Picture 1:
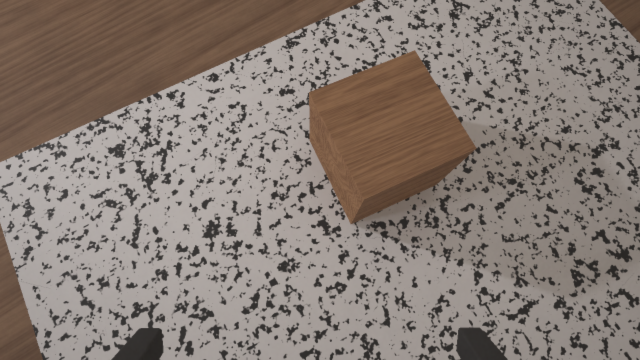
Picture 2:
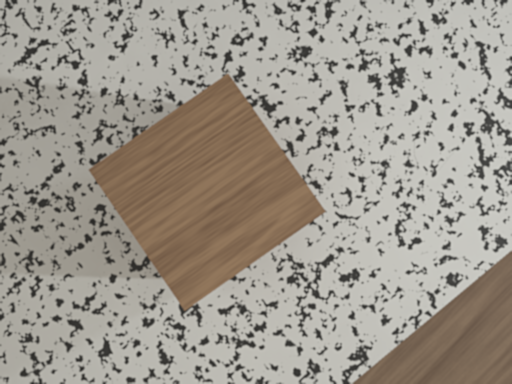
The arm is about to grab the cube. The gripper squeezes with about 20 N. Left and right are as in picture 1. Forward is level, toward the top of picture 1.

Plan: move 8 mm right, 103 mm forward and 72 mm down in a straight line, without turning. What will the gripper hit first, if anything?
The cube
